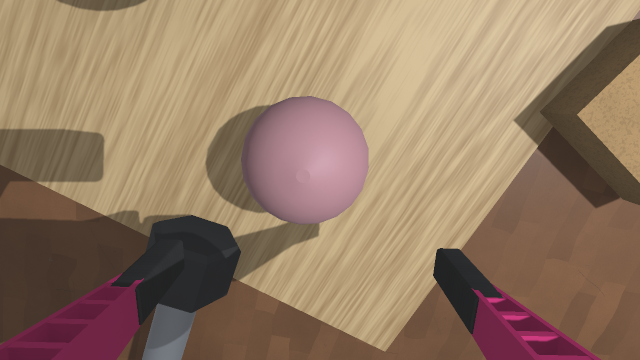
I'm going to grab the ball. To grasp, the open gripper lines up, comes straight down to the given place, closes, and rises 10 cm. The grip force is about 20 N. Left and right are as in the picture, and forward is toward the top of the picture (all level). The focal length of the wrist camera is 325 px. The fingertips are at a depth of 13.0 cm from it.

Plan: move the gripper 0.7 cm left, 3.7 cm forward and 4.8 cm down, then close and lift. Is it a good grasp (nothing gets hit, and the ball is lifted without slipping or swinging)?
Yes.

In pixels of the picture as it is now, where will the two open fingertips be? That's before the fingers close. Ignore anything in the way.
[200, 144] and [395, 151]
